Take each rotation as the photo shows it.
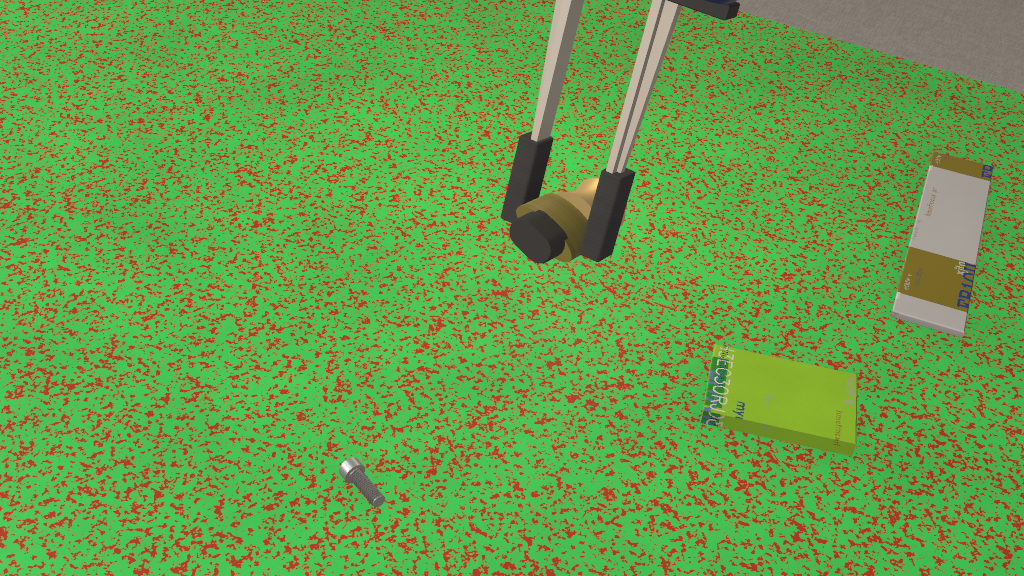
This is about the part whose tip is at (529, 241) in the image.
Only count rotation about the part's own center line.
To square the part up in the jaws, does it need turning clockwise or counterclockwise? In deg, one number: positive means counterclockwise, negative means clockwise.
22
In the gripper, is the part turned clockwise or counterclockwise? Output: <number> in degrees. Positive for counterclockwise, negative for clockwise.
-22
